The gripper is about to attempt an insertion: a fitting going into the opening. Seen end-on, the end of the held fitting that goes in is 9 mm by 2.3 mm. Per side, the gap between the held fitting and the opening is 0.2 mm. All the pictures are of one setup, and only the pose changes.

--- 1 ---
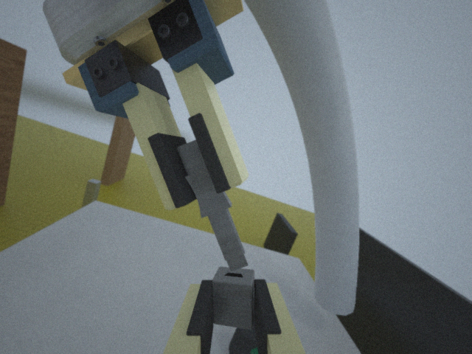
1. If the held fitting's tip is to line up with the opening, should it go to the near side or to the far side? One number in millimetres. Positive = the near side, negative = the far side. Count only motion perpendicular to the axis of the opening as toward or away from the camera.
-5.4
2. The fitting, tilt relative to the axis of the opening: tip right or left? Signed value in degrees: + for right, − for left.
+20
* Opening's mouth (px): [234, 274]
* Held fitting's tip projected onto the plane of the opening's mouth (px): [239, 281]
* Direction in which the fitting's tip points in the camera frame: [0.36, 0.93, 0.04]

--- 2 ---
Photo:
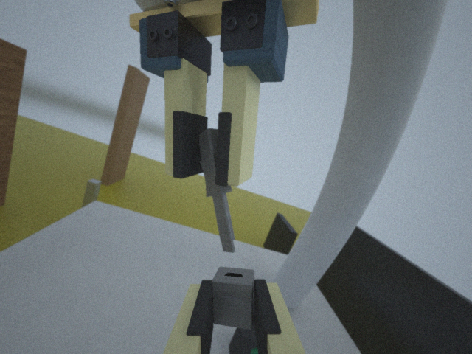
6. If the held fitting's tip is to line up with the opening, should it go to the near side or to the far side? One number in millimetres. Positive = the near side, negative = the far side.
+0.2
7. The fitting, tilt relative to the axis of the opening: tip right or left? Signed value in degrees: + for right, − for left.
+9
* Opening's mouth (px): [234, 274]
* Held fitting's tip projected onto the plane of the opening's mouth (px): [230, 274]
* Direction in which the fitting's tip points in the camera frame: [0.20, 0.97, -0.13]

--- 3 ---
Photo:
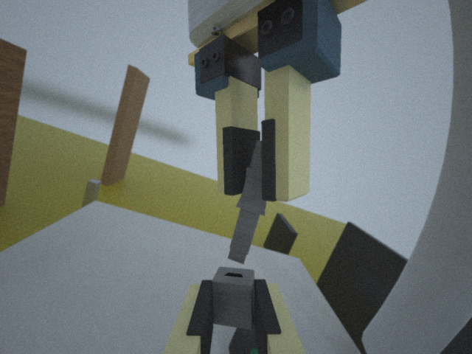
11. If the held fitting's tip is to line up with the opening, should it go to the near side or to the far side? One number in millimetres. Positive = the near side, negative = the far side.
+4.5
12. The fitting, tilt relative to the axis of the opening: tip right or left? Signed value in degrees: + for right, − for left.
-16
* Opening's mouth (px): [234, 274]
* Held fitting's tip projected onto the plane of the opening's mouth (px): [236, 269]
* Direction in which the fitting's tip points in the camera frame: [-0.26, 0.95, 0.16]

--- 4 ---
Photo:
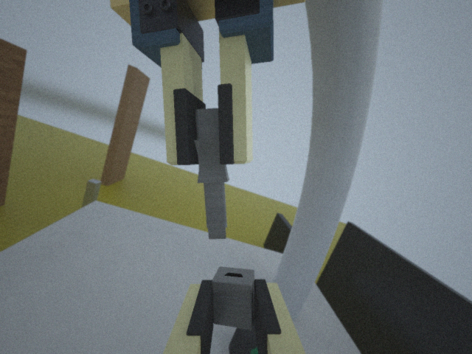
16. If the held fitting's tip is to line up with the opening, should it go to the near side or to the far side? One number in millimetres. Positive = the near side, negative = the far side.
+2.5
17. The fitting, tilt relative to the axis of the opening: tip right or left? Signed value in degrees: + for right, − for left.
+2
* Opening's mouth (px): [234, 274]
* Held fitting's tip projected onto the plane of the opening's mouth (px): [218, 272]
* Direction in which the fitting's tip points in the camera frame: [0.05, 0.99, 0.12]
